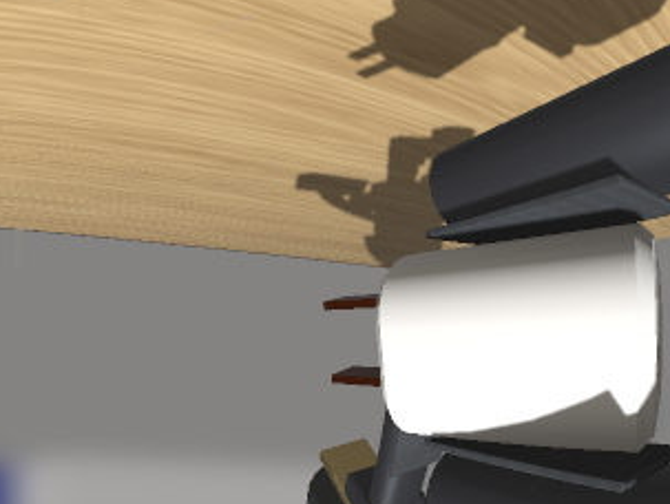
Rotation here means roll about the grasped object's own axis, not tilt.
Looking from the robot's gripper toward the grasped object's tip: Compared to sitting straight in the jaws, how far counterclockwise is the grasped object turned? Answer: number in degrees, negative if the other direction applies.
12

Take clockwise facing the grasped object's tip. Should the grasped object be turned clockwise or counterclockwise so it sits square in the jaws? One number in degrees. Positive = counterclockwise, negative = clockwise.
12
